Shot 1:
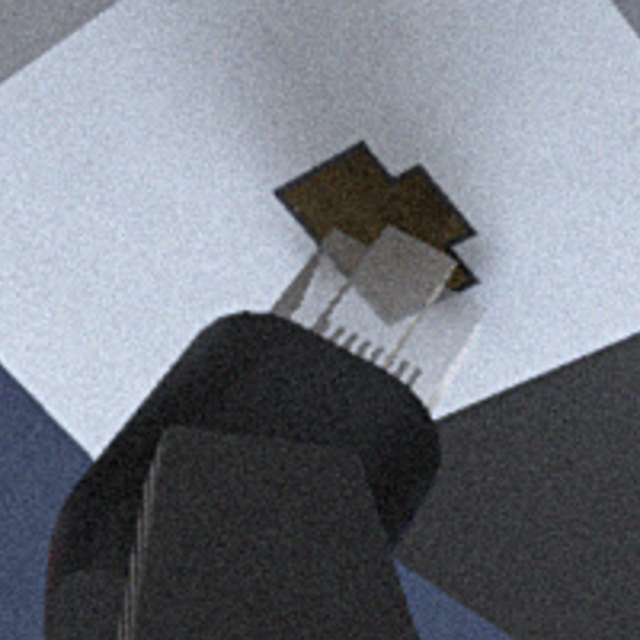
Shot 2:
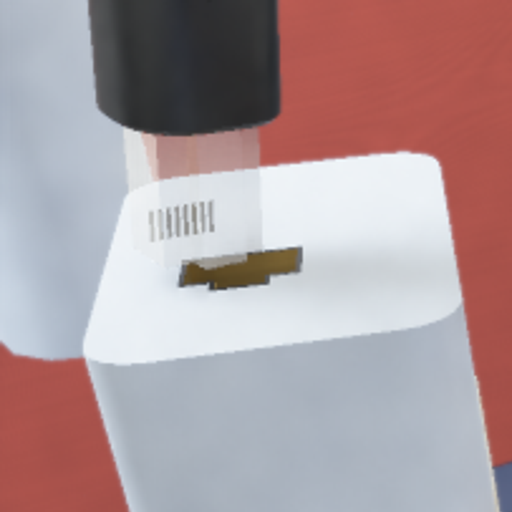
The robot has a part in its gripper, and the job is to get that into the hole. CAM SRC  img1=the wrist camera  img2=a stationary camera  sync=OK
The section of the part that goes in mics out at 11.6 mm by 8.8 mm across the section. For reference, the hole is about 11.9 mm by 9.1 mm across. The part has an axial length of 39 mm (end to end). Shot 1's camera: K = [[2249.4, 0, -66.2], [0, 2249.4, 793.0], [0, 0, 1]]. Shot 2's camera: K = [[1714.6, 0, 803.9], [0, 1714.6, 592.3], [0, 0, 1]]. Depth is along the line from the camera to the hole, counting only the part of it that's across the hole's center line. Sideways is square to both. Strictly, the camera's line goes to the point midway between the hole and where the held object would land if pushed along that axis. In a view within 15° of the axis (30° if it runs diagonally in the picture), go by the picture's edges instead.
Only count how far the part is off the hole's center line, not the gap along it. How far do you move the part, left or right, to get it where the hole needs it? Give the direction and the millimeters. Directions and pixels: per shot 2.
3.9 mm right
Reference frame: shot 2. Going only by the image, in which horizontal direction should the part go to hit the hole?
Rightward
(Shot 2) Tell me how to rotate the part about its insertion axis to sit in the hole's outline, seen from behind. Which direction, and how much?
Clockwise, 33 degrees
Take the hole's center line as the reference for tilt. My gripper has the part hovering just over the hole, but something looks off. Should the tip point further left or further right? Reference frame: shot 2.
Further right.
